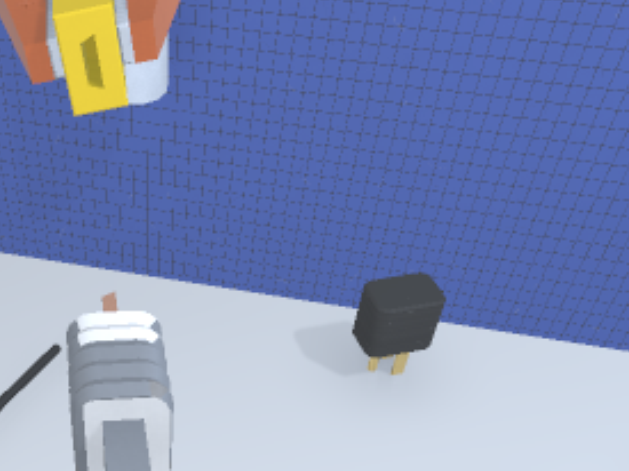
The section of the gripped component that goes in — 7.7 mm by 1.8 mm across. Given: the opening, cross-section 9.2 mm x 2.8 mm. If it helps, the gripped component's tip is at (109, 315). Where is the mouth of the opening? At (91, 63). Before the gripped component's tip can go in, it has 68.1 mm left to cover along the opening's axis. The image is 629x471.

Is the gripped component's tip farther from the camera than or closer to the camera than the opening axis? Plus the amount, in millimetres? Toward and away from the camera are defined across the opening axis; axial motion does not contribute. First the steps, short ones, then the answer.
Tip at (109, 315), opening at (91, 63)
Gap along the axis ≈ 68.1 mm
Pushed straight in, it lands at (96, 86)
Its miss has a component of 23.4 px farther from the camera
Scale that way ≈ 5.96 px/mm
Offset = 23.4 / 5.96 = 3.9 mm
Final answer: 3.9 mm farther
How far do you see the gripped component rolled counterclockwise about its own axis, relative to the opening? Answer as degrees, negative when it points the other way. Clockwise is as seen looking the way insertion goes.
-9
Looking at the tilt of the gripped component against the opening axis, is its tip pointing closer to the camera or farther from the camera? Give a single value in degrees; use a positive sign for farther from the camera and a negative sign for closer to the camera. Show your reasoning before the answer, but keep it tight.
Tip at (109, 315)
20 mm back along its center line: (119, 411)
If it were straight, that would be at (114, 415)
The difference has a component of 3.6 px closer to the camera
At about 6.05 px/mm, that's 3.6 / 6.05 = 0.6 mm
Its tail end leans asin(0.6 / 20) = 2° that way, so its tip points farther from the camera
Final answer: 2
